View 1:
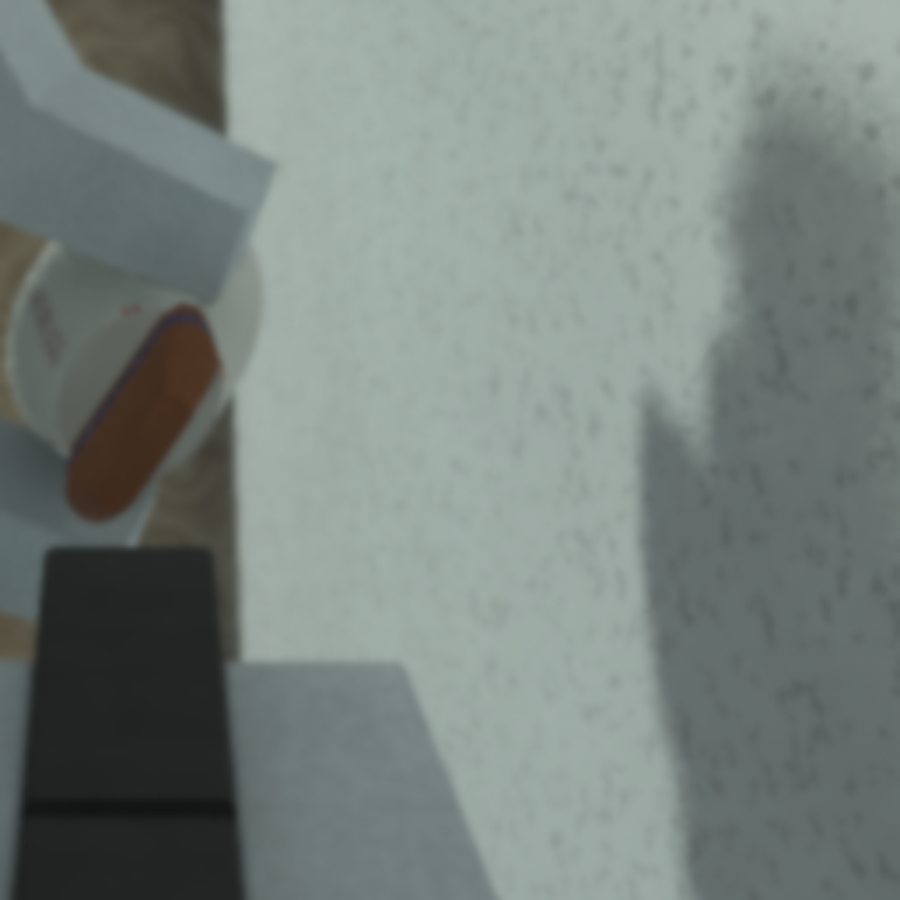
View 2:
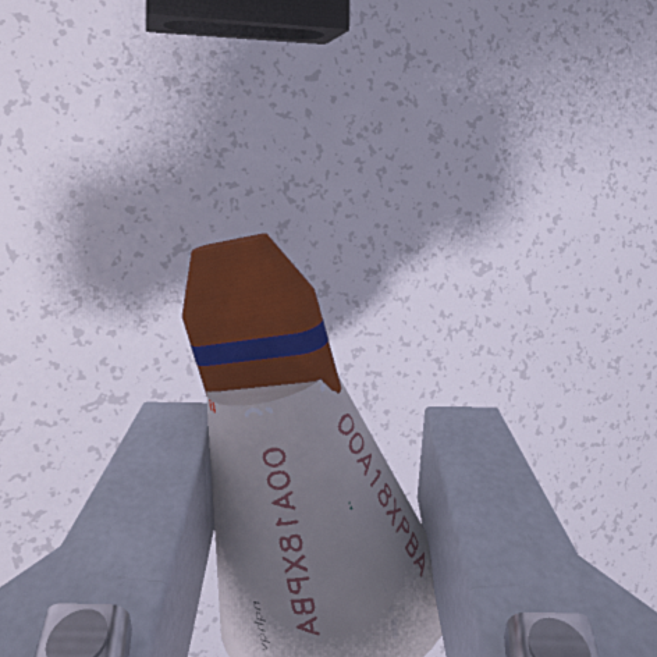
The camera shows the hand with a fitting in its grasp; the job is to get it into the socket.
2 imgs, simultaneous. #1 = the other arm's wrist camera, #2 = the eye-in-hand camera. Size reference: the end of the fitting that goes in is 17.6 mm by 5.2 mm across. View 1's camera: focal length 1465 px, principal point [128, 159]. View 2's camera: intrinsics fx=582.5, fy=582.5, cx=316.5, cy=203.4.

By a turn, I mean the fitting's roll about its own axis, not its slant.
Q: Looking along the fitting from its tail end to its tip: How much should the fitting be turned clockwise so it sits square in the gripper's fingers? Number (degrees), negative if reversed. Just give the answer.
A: 16
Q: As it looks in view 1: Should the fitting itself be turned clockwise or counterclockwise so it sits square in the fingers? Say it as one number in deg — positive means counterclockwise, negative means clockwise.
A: 16
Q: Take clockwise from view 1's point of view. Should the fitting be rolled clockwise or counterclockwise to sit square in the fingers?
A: Counterclockwise
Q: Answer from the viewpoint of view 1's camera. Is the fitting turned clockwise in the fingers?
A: Yes
